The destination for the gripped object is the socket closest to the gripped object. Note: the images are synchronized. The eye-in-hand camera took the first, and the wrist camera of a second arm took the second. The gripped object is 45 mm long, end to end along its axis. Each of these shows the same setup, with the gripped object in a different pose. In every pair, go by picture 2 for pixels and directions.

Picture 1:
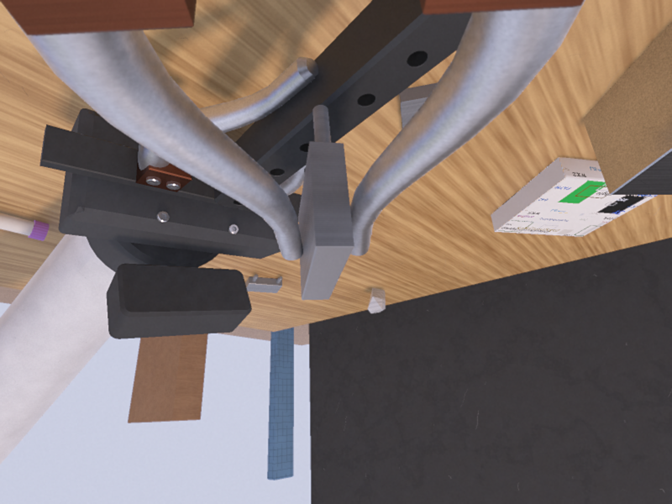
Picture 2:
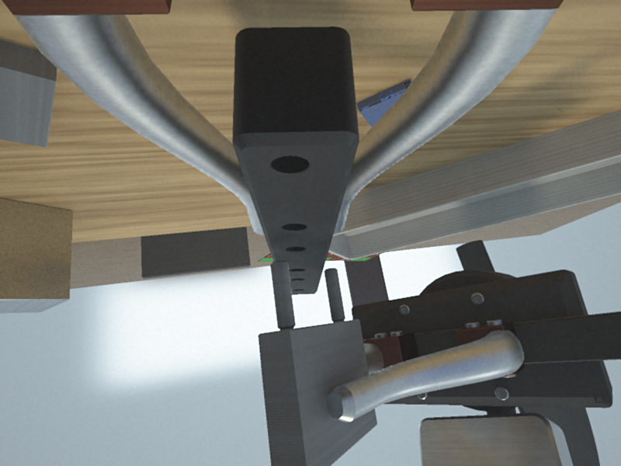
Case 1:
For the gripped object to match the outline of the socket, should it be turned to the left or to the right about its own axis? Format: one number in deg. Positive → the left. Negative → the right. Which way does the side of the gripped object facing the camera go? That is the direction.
-32
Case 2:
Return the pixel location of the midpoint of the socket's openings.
[296, 261]
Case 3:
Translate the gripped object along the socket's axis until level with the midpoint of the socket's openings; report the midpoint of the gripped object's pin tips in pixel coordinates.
[307, 255]

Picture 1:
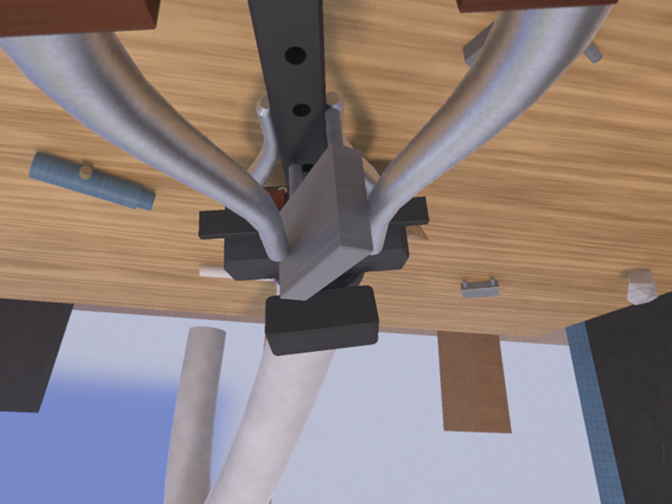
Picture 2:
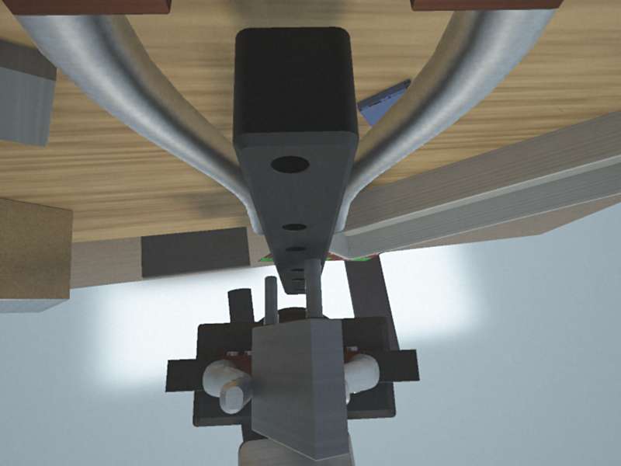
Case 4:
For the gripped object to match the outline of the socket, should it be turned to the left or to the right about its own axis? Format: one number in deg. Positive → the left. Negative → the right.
28
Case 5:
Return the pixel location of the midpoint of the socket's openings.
[296, 261]
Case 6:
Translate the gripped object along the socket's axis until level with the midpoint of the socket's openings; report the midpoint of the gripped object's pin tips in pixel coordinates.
[289, 263]
